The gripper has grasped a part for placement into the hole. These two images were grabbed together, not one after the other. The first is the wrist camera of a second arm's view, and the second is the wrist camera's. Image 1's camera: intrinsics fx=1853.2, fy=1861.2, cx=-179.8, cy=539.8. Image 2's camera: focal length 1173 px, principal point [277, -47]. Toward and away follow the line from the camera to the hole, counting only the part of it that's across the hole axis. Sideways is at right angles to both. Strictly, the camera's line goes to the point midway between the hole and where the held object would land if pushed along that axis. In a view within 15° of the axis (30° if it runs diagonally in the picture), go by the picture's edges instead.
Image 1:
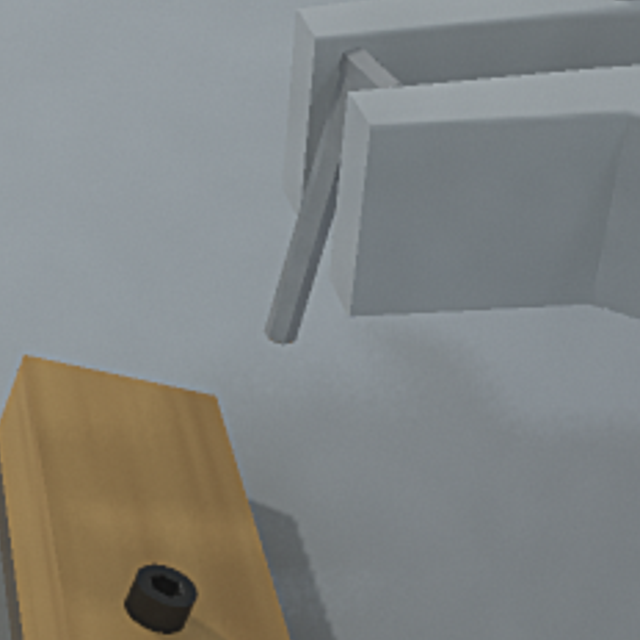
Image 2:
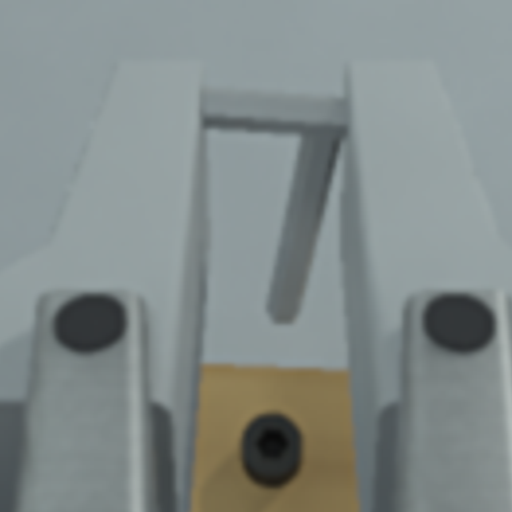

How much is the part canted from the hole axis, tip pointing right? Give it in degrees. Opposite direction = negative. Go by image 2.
-7
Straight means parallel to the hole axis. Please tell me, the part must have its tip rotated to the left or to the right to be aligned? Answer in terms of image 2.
To the right.
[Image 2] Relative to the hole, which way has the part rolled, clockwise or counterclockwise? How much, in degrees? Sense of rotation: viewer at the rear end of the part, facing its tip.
Unclear from this view: probably between 5° clockwise and 27° counterclockwise. A closer look or another angle would help.
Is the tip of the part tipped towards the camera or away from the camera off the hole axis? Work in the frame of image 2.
Towards
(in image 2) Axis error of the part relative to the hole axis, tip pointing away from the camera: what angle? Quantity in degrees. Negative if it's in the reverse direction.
-5
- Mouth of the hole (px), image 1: [167, 585]
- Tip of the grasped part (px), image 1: [279, 338]
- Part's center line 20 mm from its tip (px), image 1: [330, 165]
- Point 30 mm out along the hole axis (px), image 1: [261, 381]
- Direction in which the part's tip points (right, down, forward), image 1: [-0.15, 0.85, 0.51]
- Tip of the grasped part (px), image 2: [282, 312]
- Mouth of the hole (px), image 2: [272, 443]
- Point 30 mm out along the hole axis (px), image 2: [271, 331]
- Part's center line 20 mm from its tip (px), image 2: [309, 191]
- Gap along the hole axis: 35.0 mm
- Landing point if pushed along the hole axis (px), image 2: [281, 446]
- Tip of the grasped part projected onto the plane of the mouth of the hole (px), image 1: [168, 579]
